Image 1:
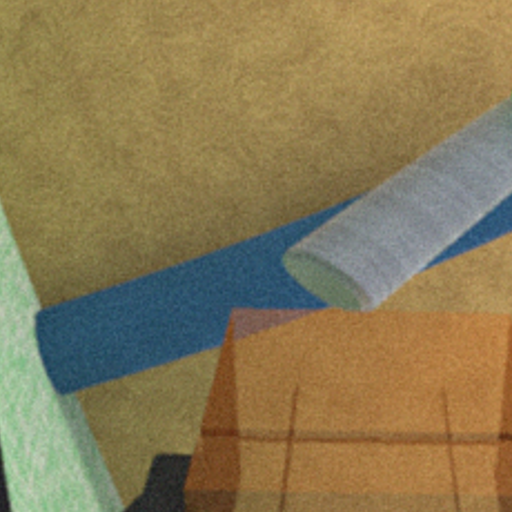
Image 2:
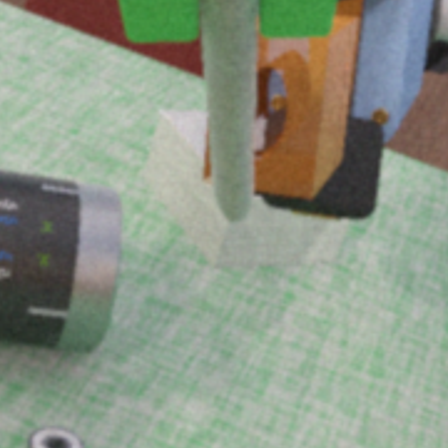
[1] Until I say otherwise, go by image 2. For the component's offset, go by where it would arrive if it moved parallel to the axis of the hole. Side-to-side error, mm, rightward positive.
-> 1 mm

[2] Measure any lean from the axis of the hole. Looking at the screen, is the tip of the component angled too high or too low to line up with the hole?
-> Too low

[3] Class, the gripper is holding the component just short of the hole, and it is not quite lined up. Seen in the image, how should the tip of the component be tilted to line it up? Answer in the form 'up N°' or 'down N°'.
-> up 32°

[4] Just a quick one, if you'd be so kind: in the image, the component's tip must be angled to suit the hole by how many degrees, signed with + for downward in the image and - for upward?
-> -32°

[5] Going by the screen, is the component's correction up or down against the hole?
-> The correction is up on the screen.

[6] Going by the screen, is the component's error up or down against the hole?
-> The error is down on the screen.

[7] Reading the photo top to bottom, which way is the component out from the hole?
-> Toward the bottom

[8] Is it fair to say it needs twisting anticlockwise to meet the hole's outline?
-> No

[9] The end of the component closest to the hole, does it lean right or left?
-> It leans left.
